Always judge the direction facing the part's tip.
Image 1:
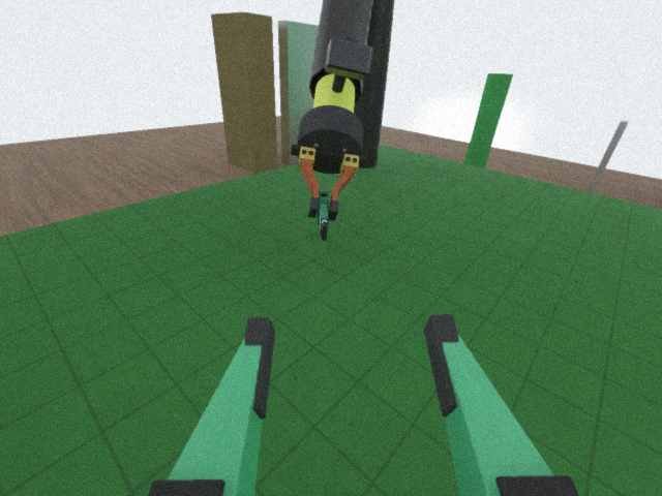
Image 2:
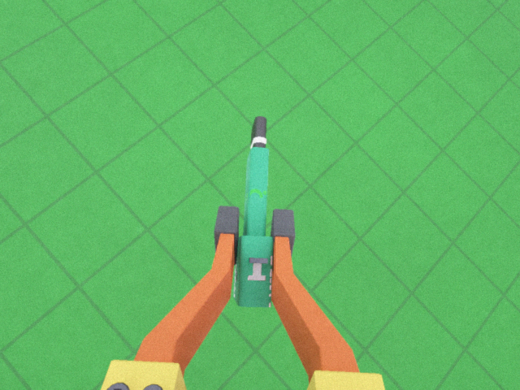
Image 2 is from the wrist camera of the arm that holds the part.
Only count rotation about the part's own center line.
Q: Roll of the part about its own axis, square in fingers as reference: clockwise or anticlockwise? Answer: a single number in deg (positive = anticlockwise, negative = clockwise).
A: +7
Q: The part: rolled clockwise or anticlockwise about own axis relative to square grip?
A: anticlockwise
